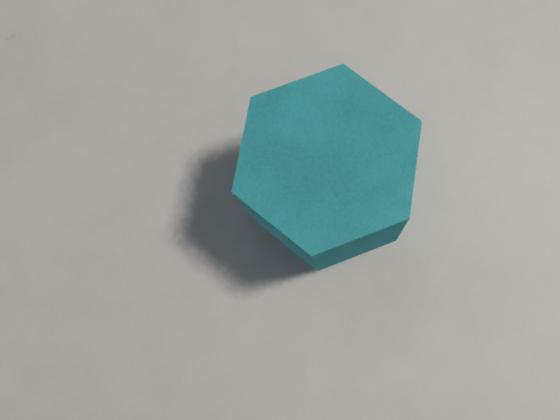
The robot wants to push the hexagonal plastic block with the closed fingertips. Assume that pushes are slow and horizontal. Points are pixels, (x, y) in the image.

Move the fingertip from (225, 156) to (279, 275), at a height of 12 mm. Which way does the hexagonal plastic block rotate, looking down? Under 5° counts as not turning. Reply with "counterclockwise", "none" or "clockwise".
counterclockwise
